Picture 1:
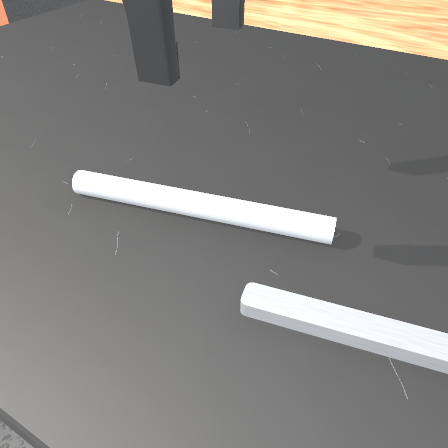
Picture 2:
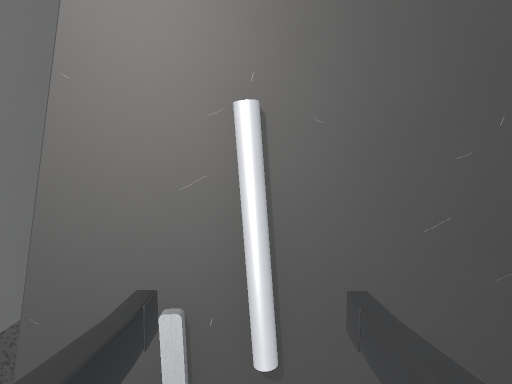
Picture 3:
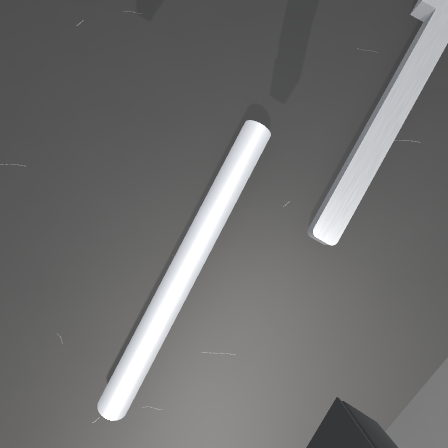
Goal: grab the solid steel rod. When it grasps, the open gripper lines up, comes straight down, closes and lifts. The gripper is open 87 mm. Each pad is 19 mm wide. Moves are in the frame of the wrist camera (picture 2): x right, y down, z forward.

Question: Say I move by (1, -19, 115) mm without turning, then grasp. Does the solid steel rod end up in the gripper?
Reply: No

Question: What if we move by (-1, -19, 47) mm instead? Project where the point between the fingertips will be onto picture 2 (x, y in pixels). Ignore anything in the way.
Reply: (250, 251)

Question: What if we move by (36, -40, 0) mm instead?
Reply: (331, 224)

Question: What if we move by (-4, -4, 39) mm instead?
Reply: (246, 280)

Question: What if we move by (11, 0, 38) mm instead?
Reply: (272, 287)

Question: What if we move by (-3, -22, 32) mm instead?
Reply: (246, 250)

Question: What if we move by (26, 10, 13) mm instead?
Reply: (305, 320)

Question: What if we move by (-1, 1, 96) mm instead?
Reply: (251, 267)
